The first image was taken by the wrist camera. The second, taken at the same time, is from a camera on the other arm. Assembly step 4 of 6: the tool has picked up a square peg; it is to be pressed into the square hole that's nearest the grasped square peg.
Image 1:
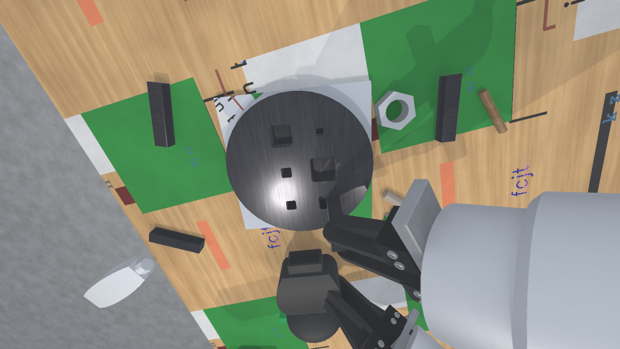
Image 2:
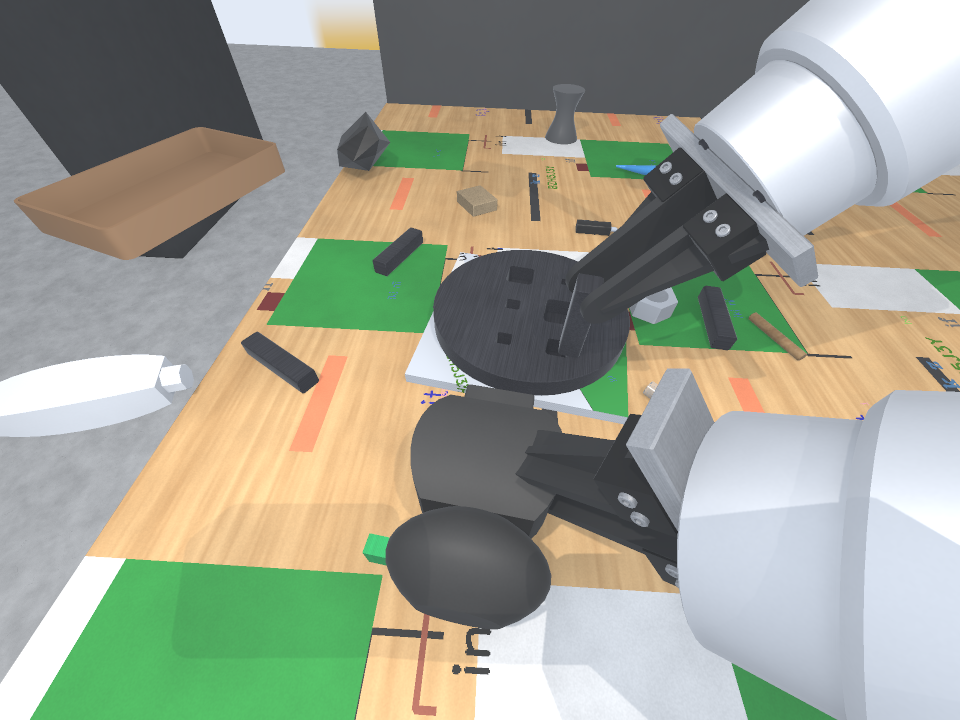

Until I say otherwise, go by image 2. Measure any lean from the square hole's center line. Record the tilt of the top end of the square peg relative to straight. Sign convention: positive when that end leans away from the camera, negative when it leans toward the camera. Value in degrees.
-7.3°

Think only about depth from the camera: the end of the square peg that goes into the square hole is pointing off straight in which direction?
Away from the camera

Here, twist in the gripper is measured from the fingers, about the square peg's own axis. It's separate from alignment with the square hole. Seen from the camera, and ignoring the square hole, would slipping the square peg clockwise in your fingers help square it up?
No

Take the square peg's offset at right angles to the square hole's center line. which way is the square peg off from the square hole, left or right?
right

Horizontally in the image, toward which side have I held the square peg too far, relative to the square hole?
The right.

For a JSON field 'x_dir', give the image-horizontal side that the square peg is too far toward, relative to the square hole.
right
